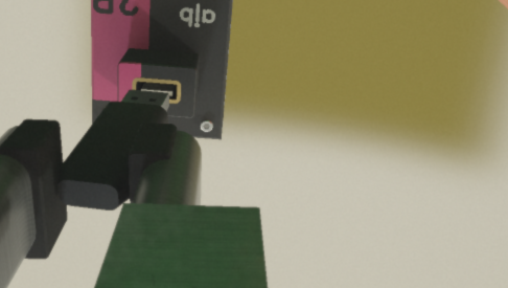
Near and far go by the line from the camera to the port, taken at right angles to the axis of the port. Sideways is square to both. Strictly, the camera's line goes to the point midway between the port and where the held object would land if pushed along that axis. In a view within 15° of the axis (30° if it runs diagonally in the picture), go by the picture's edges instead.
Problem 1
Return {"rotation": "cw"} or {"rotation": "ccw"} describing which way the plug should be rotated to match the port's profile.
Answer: {"rotation": "cw"}
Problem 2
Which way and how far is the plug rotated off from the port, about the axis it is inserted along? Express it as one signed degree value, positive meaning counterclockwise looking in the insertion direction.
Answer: +2.5°
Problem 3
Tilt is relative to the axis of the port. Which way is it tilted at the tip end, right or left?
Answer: right
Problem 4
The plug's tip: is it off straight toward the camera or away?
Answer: Toward, by 10.6°.
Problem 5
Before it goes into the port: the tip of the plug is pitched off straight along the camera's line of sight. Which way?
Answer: Toward the lens
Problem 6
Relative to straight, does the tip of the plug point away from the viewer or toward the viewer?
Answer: toward
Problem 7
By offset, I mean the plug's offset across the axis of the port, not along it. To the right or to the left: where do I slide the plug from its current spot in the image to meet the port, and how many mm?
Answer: To the right, 1.2 mm
